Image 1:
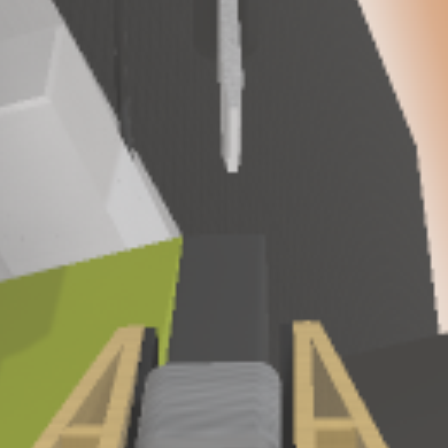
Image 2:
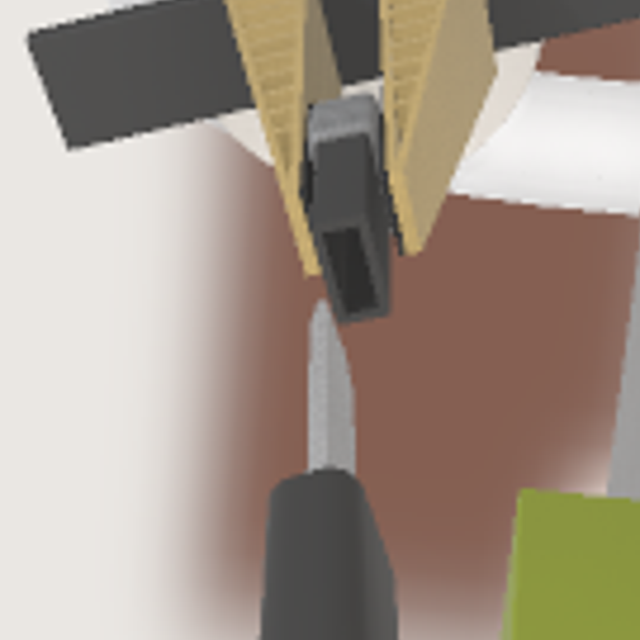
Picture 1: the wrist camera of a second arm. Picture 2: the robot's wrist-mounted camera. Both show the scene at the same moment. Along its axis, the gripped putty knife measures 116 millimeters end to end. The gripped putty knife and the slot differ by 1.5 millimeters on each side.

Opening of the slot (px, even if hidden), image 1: [226, 308]
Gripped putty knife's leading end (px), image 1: [233, 140]
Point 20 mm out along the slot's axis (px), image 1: [231, 229]
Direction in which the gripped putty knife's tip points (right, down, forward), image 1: [0.05, 0.31, -0.95]
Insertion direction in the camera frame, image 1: [0.01, 0.26, -0.96]
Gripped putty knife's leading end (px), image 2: [332, 330]
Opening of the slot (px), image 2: [351, 271]
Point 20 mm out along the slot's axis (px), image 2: [348, 340]
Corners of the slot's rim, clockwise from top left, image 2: [322, 233], [358, 225], [379, 307], [344, 315]
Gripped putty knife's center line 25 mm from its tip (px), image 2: [332, 426]
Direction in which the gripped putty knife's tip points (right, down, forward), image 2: [-0.04, -0.62, 0.78]
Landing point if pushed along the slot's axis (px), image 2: [337, 226]
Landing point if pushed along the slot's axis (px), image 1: [226, 243]

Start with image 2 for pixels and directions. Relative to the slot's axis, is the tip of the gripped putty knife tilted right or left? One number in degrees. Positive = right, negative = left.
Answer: -2

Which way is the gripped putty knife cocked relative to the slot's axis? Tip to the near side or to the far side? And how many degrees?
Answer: 4° to the far side

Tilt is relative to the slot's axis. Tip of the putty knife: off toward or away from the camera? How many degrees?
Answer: Away, 4°

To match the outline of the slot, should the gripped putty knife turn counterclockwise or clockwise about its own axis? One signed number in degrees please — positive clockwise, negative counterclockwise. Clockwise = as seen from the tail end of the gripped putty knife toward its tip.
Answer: 3

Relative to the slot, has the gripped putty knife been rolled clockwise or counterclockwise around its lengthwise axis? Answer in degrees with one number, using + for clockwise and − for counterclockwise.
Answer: -3

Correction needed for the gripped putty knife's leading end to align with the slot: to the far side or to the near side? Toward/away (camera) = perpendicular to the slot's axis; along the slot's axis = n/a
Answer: Far side

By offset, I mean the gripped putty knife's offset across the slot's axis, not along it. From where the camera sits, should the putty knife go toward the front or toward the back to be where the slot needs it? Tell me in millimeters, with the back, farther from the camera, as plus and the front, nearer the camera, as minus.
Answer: +7 mm

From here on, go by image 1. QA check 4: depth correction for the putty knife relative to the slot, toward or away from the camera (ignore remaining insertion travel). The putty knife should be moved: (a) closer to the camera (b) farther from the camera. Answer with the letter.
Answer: b

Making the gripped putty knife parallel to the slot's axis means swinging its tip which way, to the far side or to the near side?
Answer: Near side

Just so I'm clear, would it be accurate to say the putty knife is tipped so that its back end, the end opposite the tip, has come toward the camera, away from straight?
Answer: Yes
